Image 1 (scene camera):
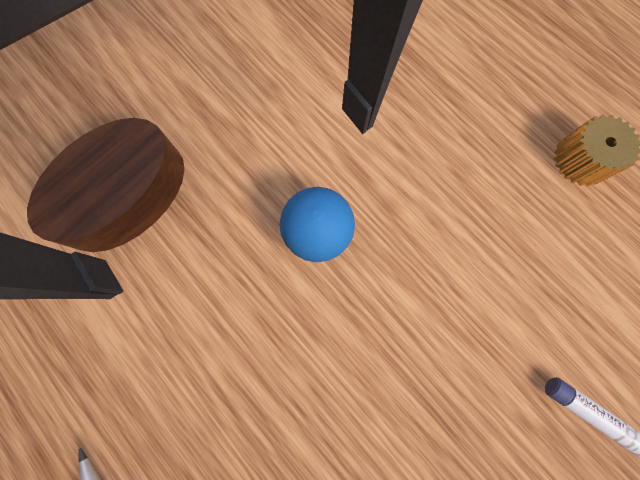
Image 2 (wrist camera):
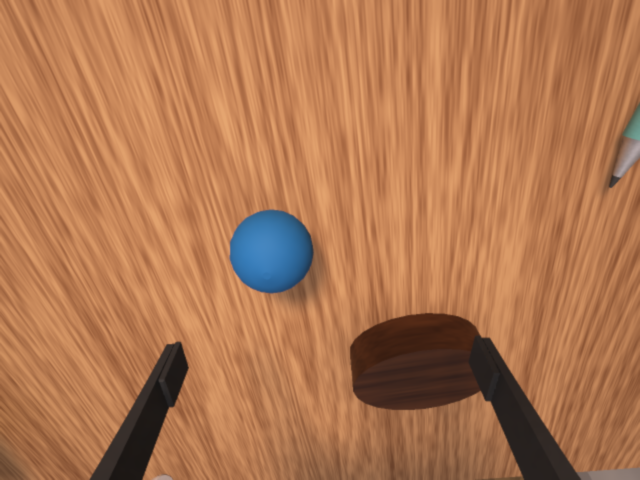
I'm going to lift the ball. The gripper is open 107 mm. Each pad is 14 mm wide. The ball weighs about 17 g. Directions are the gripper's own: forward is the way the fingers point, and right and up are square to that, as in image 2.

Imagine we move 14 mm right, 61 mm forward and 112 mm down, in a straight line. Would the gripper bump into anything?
Yes.

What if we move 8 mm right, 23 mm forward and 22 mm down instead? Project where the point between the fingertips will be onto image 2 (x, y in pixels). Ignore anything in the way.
(344, 347)
